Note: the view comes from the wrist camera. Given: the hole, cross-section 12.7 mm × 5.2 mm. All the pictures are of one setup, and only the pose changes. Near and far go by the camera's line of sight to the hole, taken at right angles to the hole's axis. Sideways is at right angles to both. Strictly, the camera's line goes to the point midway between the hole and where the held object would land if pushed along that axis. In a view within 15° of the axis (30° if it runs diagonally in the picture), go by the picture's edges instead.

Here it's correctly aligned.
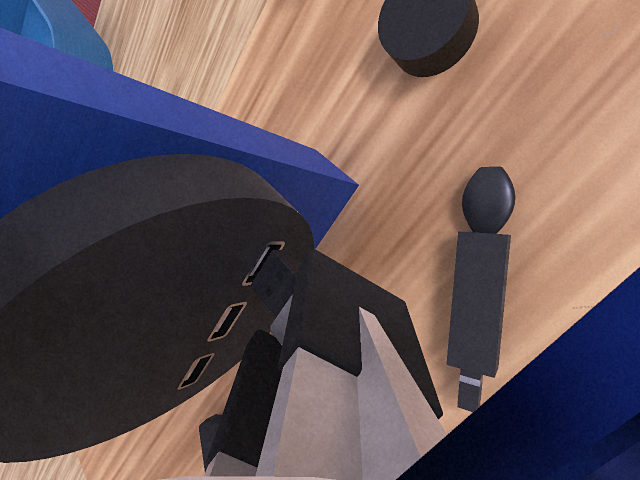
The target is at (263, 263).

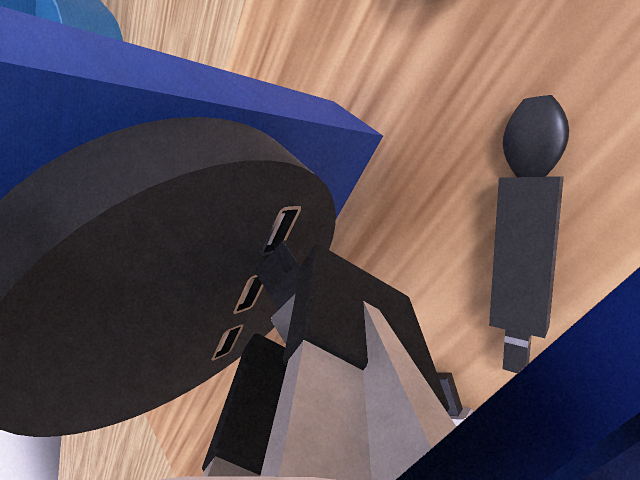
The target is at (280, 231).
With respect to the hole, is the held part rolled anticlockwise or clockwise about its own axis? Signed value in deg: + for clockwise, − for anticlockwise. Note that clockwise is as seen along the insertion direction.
10
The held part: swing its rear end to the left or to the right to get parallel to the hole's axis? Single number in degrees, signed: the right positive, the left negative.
8

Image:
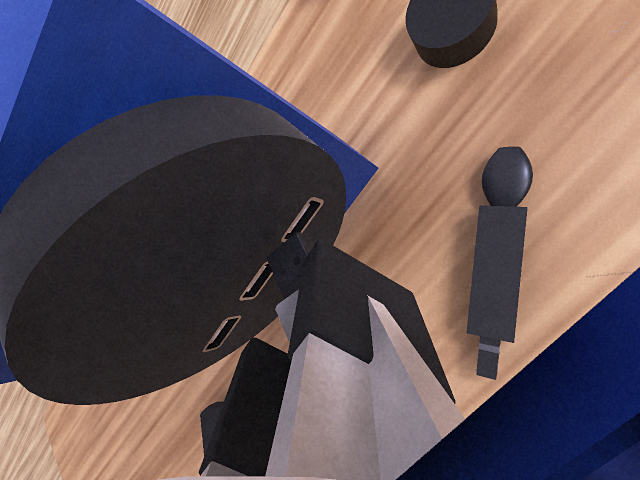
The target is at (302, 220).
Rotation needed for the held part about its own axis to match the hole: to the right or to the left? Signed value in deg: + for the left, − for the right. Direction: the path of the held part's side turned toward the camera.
-9
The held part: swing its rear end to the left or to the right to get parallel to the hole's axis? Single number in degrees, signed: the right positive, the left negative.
17

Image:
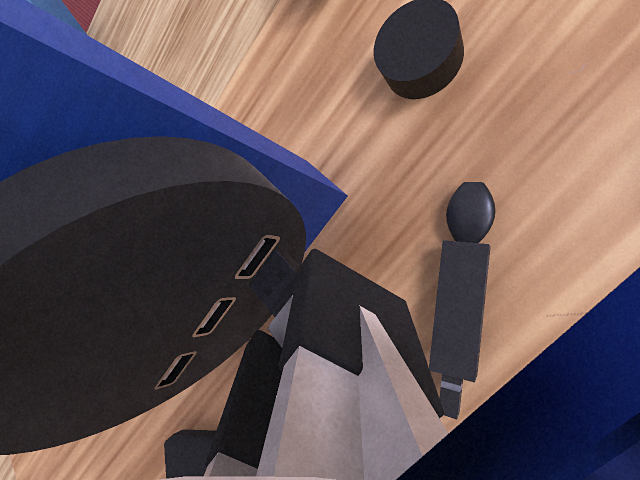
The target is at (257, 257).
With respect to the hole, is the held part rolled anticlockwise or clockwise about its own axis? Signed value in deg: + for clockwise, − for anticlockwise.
0
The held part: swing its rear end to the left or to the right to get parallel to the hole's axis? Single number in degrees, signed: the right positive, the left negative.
0

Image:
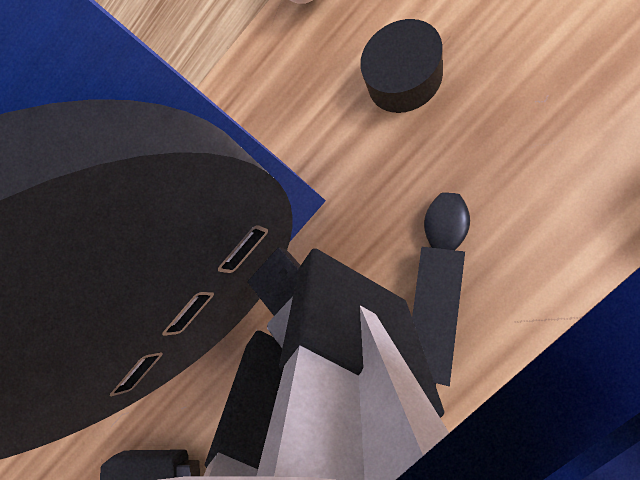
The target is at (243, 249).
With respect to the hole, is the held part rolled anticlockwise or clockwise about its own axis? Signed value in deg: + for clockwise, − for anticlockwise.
-1
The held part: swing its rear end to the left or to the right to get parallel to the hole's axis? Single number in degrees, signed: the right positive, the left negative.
2

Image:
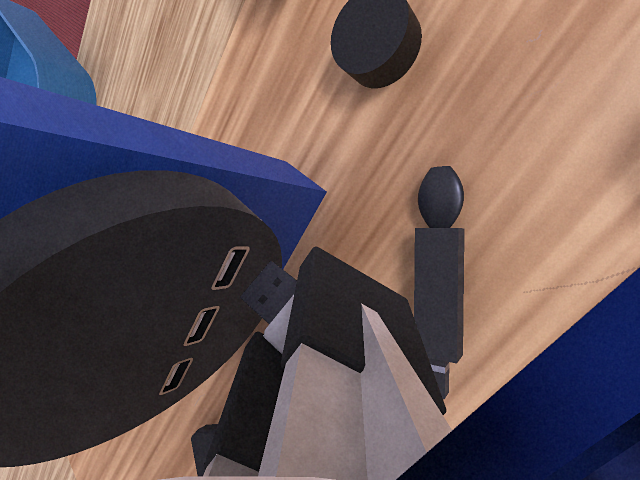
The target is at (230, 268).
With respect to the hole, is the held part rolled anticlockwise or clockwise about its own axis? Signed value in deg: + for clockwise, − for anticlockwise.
31
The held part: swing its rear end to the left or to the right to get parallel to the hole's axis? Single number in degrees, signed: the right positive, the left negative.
-5

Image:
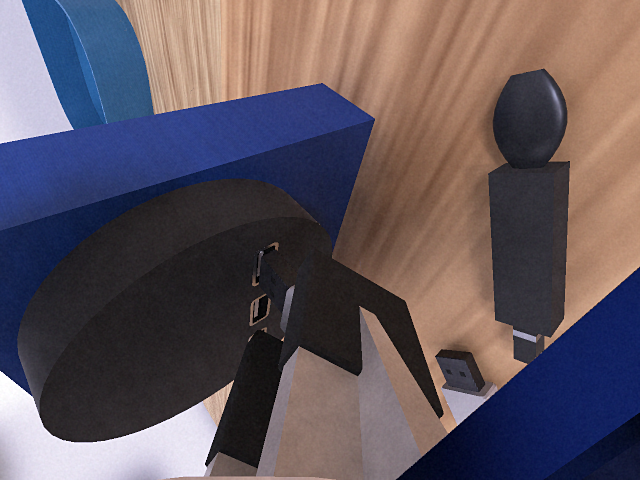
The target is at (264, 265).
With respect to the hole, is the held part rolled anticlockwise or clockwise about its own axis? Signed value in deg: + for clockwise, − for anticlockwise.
0
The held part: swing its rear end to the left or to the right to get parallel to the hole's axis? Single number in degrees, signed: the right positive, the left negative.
0

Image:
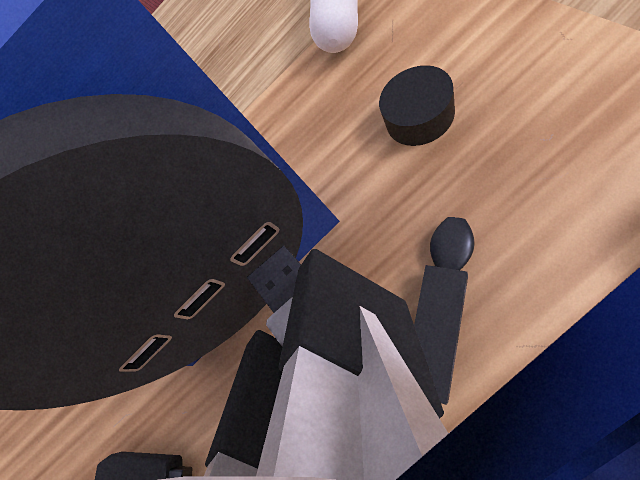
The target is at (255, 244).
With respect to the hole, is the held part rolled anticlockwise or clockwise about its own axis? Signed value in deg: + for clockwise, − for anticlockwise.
8
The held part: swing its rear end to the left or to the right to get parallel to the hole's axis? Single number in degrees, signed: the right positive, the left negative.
-2
